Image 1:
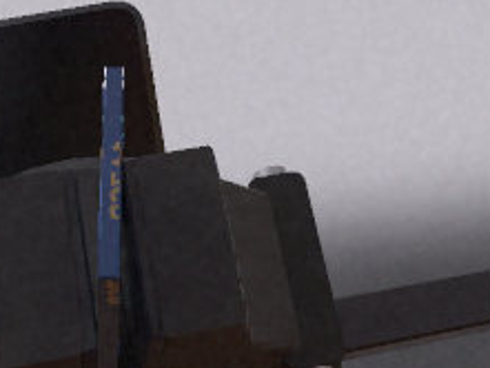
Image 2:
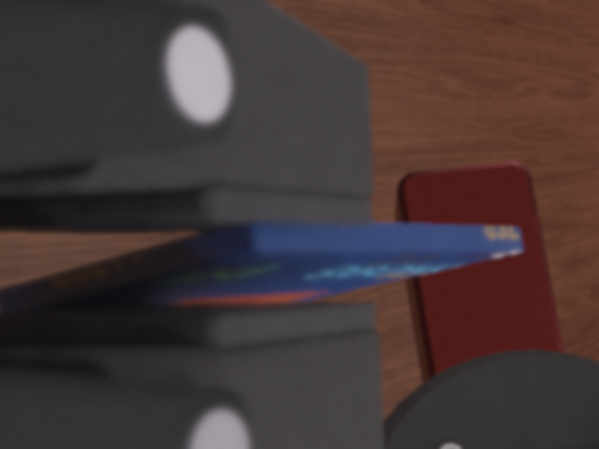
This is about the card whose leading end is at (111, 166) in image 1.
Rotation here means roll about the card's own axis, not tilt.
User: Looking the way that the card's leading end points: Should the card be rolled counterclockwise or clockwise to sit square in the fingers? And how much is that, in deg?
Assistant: 10° clockwise
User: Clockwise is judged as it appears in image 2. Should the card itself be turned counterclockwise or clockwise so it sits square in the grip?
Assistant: clockwise
